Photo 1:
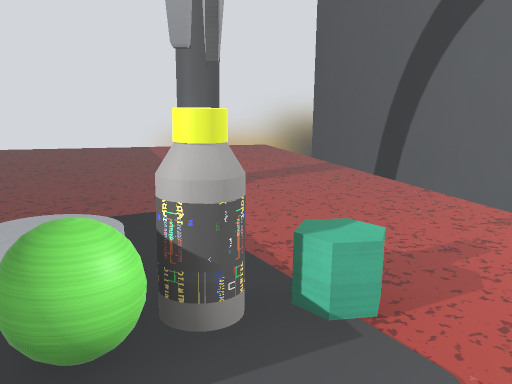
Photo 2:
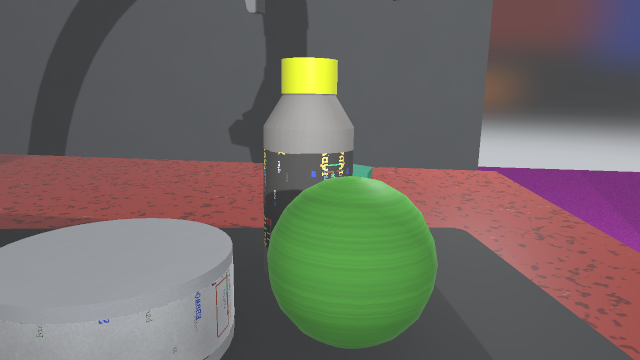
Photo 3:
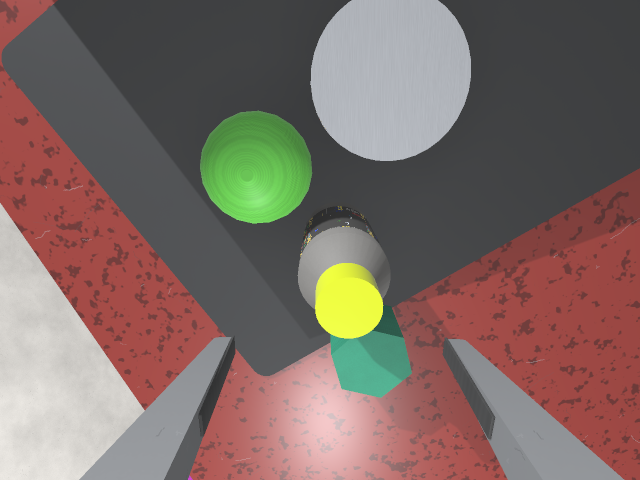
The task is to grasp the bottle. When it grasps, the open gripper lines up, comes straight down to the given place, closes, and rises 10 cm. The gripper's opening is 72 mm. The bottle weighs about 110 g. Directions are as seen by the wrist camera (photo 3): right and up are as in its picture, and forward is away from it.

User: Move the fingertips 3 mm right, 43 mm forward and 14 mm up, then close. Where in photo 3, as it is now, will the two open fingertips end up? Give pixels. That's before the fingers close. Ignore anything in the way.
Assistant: (263, 288) and (418, 289)

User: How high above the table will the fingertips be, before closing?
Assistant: 89 mm

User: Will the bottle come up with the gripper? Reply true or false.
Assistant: true
